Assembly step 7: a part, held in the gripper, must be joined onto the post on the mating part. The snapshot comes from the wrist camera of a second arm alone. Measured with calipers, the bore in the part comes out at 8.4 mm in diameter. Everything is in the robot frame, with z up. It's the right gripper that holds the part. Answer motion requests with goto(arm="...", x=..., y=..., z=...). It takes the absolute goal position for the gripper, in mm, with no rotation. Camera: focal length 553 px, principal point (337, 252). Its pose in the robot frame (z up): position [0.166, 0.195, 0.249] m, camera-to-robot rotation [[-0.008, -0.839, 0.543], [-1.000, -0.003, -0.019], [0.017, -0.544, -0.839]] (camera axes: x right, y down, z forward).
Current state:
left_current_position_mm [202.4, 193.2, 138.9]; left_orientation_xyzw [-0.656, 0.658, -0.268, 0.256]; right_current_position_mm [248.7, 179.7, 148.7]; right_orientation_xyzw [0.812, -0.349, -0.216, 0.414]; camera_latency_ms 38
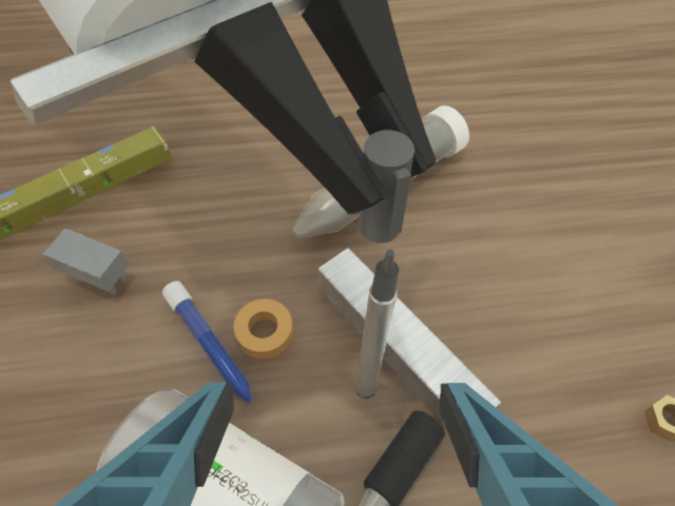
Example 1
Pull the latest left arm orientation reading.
[-0.656, 0.658, -0.268, 0.256]

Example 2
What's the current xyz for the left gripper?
[202.4, 193.2, 138.9]

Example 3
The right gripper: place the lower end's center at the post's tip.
goto(arm="right", x=249.9, y=175.5, z=134.3)

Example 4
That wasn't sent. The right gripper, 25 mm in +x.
goto(arm="right", x=273.7, y=179.7, z=148.7)
